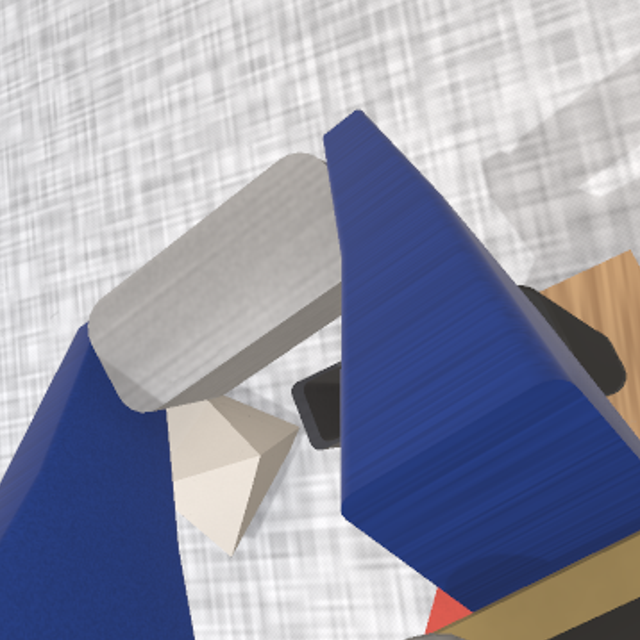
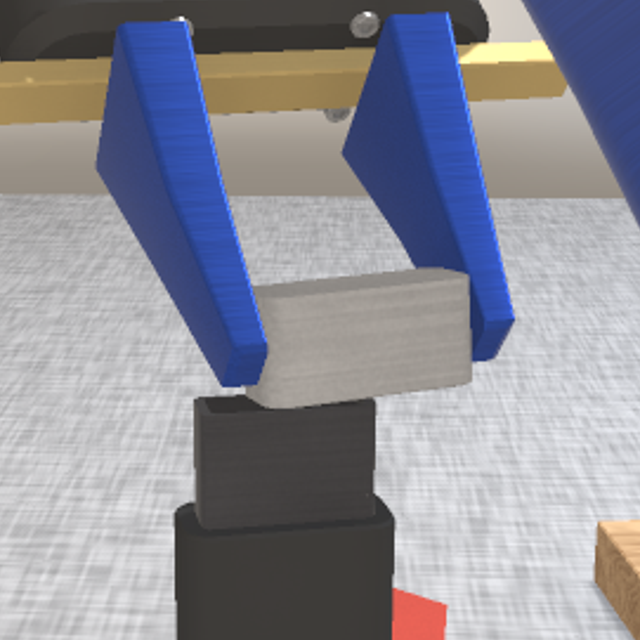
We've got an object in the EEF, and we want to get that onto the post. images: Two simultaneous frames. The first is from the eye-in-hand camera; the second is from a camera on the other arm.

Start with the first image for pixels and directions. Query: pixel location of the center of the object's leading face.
[276, 291]
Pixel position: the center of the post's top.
[398, 374]
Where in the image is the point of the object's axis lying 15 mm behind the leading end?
[224, 287]
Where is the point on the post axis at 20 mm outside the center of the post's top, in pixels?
[335, 371]
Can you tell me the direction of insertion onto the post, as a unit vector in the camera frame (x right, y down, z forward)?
[0.47, 0.12, 0.88]
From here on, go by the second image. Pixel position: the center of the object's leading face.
[359, 388]
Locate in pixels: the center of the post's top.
[284, 401]
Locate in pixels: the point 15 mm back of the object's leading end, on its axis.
[354, 293]
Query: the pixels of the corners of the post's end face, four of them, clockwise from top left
[192, 397], [362, 387], [378, 404], [201, 416]
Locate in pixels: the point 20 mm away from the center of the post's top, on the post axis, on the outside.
[284, 284]
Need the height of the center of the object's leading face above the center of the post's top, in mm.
7 mm
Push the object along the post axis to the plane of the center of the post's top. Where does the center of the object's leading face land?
[358, 428]
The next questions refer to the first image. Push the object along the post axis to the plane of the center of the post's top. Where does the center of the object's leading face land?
[299, 297]
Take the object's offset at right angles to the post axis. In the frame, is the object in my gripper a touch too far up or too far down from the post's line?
up
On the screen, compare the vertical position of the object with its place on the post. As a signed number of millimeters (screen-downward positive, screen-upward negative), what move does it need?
+8 mm
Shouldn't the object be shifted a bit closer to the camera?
Yes
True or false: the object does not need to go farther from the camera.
True
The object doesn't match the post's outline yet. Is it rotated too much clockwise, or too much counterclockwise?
It's rotated too much counterclockwise.
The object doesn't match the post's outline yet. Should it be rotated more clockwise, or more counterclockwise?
It should be rotated more clockwise.
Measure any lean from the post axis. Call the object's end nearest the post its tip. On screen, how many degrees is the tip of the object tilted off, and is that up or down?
4°, up
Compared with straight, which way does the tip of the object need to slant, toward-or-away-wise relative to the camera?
Toward the camera
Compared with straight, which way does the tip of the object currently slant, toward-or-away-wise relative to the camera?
Away from the camera
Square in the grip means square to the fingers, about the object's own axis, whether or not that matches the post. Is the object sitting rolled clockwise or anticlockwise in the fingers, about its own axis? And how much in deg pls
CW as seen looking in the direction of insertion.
0°
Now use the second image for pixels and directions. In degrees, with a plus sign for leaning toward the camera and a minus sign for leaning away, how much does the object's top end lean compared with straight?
-6°
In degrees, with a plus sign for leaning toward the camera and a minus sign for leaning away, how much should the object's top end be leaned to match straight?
+6°
